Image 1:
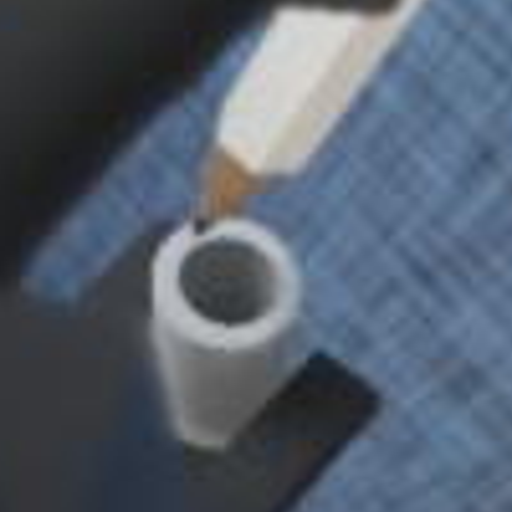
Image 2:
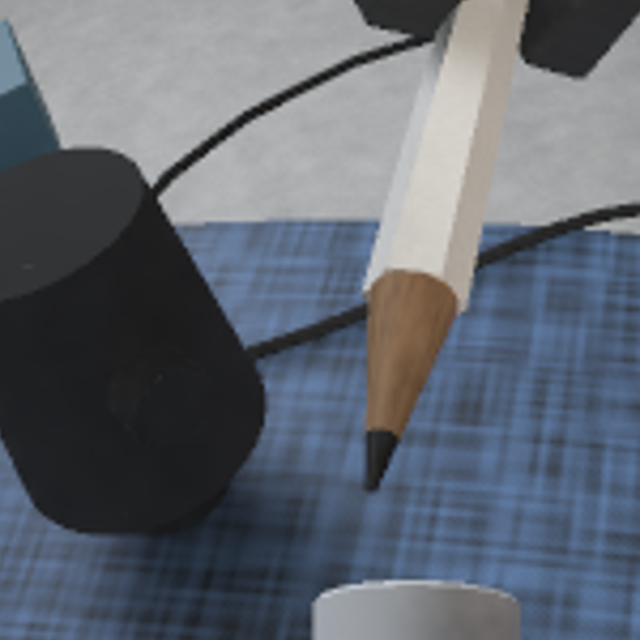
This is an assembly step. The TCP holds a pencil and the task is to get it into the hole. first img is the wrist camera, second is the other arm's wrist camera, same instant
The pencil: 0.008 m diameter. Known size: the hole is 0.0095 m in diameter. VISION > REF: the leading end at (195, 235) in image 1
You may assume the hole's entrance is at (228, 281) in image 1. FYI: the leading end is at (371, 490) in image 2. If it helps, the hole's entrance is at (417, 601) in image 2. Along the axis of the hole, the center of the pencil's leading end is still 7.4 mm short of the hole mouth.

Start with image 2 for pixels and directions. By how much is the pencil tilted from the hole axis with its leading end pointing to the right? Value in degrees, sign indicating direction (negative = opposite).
-9
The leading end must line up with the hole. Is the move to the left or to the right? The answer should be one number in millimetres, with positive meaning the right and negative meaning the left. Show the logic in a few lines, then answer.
Leading end at (371, 490), hole at (417, 601)
Gap along the axis ≈ 7.4 mm
Pushed straight in, it lands at (369, 597)
Its miss has a component of 48.0 px to the left
Scale that way ≈ 15.03 px/mm
Offset = 48.0 / 15.03 = 3.2 mm
Answer: +3.2
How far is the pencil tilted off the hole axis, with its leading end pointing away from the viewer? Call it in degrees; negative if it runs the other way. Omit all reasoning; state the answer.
-13
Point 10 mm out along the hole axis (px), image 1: (234, 235)
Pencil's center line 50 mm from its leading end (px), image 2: (472, 59)
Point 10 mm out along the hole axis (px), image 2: (418, 461)
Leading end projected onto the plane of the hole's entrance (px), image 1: (193, 268)
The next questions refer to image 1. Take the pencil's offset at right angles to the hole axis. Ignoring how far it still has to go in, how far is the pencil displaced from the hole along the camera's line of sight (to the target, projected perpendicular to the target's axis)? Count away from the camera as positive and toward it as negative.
+0.8 mm
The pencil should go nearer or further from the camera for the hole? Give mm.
Nearer, 0.8 mm.
